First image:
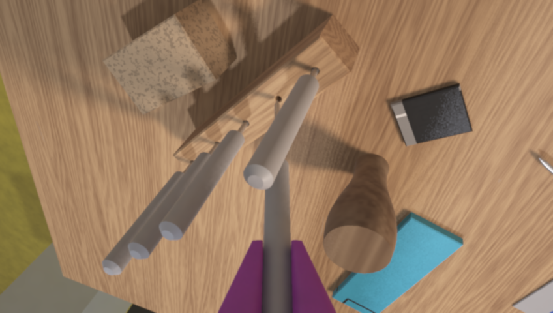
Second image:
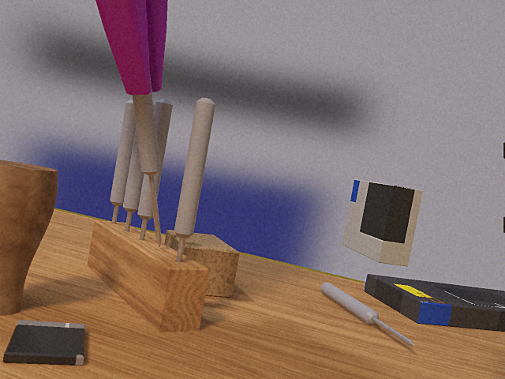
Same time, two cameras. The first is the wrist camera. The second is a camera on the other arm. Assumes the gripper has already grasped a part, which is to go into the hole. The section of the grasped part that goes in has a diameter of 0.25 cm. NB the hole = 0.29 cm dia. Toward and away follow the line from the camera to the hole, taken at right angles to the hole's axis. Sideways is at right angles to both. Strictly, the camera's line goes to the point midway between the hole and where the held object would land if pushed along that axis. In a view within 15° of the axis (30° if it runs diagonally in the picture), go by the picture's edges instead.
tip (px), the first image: (277, 100)
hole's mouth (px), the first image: (278, 99)
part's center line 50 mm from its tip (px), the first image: (277, 192)
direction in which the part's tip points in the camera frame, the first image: [0.00, -0.72, 0.69]
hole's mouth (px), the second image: (158, 249)
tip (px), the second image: (159, 247)
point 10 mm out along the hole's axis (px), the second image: (162, 229)
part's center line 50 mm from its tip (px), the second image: (147, 143)
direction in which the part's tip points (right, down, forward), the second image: [0.05, 0.95, 0.31]
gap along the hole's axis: 1.3 mm
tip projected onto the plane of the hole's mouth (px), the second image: (159, 249)
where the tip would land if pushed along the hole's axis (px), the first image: (278, 98)
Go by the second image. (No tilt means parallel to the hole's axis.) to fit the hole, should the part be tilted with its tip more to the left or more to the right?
left
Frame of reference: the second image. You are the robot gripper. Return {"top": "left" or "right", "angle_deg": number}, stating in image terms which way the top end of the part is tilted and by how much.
{"top": "left", "angle_deg": 15}
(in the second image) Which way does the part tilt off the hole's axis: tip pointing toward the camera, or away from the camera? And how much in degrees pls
away, 13°
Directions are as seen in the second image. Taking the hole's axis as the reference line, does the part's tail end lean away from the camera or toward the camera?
toward
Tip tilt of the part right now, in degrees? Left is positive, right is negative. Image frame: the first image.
+19°
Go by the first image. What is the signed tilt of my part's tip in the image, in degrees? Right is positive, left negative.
-19°
